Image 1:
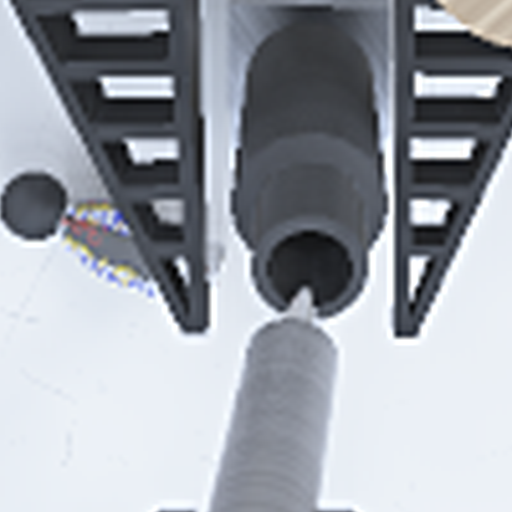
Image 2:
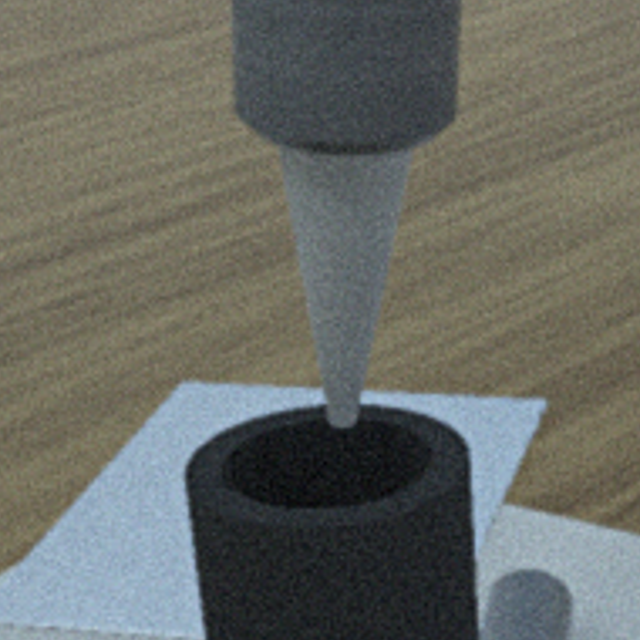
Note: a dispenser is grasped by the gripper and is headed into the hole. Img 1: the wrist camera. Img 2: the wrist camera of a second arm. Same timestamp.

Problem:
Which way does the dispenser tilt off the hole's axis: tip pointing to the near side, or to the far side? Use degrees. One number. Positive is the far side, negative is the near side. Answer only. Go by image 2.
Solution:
1
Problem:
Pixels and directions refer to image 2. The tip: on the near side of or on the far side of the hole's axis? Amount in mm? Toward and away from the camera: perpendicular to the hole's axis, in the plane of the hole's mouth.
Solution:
3.2 mm to the far side
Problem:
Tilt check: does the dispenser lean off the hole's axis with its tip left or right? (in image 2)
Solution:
Left
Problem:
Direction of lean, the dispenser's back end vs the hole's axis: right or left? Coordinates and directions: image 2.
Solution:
Right
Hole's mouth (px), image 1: (309, 269)
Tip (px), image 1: (305, 293)
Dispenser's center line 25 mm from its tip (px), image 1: (288, 379)
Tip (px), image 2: (342, 421)
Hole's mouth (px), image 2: (327, 461)
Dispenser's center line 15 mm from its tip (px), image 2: (345, 188)
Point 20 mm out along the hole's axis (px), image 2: (299, 137)
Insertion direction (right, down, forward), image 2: [0.04, 0.88, 0.47]
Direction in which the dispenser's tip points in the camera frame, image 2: [-0.04, 0.88, 0.48]
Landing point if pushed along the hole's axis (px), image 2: (344, 438)
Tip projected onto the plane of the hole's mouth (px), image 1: (305, 289)
